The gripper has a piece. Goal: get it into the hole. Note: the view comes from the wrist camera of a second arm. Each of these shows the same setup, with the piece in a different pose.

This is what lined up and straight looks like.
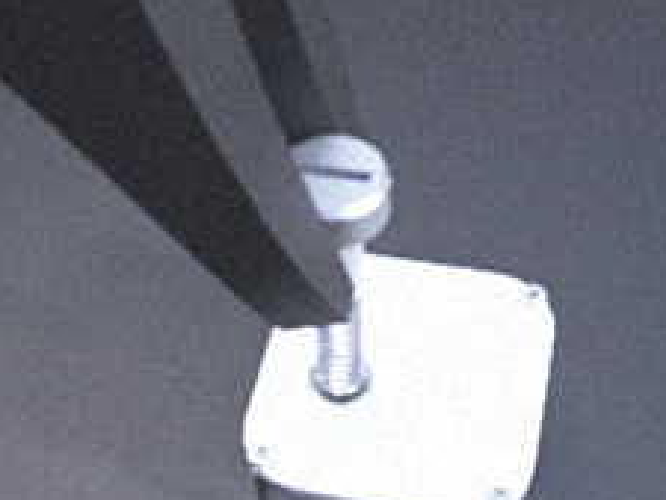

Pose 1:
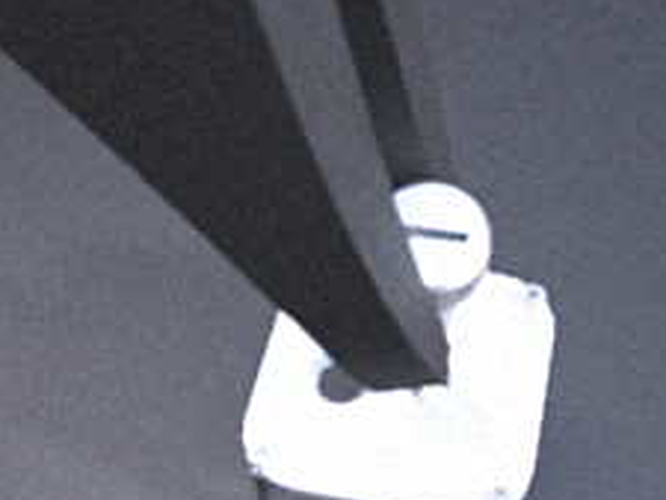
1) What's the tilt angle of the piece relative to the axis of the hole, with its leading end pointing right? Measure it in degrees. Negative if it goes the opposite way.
3

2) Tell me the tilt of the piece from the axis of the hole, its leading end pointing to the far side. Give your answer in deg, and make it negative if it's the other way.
12
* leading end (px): (428,381)
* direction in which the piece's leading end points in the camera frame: [0.10, 0.28, 0.95]

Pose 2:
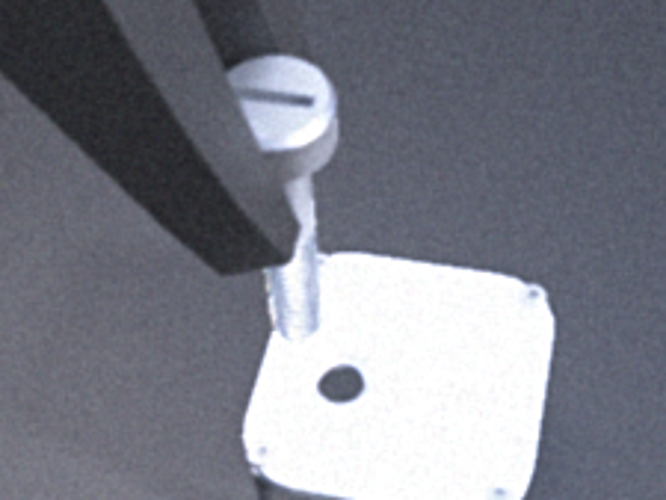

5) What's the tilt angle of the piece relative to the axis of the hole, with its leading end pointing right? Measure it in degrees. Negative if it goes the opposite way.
1

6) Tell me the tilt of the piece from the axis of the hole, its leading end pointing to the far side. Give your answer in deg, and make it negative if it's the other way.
3
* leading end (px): (298,323)
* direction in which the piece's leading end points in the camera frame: [0.04, 0.43, 0.90]
